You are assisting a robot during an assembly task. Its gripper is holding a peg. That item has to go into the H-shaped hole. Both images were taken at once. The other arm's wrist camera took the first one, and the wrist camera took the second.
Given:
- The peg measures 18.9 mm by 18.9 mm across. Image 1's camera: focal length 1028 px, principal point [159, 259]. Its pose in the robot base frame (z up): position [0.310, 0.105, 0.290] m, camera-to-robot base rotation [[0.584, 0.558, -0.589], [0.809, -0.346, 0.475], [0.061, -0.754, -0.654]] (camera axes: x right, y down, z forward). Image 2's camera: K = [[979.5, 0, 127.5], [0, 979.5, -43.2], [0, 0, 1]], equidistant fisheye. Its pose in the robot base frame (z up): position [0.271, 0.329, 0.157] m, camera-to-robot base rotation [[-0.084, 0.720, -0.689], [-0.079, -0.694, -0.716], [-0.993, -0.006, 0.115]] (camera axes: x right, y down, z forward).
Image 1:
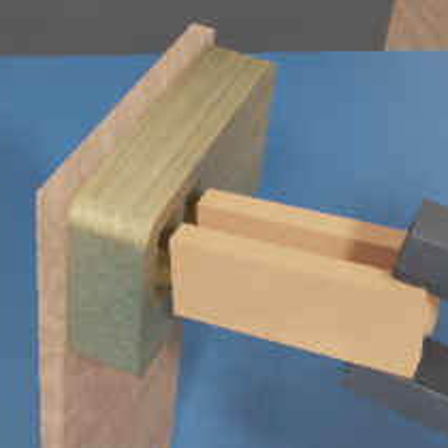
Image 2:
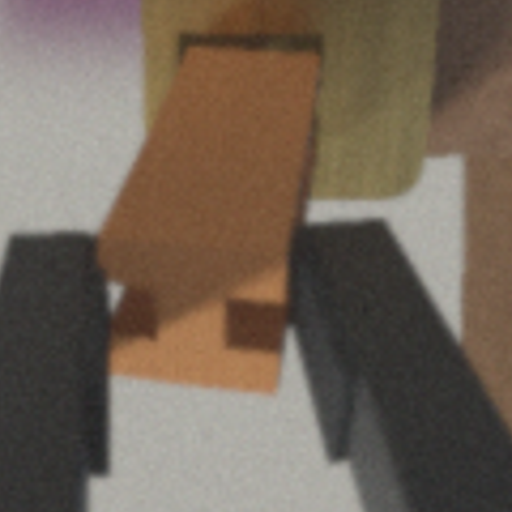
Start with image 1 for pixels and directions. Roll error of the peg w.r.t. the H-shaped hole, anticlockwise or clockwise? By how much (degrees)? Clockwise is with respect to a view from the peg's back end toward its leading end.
0°
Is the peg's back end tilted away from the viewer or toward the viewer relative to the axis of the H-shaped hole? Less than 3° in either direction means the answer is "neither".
Toward
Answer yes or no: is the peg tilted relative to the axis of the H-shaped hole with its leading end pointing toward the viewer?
No
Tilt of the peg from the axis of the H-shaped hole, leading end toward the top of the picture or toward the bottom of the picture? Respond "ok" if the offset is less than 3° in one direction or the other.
Down
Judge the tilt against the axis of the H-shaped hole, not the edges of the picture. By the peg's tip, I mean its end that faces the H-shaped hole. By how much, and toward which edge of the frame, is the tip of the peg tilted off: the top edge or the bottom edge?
4° toward the bottom edge
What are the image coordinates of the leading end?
[191, 250]
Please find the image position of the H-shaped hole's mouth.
[177, 244]
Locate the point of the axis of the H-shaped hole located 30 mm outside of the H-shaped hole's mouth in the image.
[316, 290]
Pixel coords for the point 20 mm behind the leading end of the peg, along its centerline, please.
[284, 273]
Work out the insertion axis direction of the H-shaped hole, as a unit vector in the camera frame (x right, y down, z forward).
[-0.91, -0.31, 0.27]
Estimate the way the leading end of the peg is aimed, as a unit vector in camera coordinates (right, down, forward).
[-0.90, -0.22, 0.38]
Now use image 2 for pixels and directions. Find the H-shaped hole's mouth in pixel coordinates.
[249, 101]
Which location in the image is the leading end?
[253, 110]
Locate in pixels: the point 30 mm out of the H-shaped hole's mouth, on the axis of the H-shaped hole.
[249, 203]
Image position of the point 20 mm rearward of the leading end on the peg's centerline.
[233, 179]
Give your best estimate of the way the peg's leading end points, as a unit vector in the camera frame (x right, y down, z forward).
[0.24, -0.30, 0.92]
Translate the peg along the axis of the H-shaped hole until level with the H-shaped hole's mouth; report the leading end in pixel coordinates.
[253, 100]
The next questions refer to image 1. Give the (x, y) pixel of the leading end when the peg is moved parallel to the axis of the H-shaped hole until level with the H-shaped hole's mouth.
[177, 246]
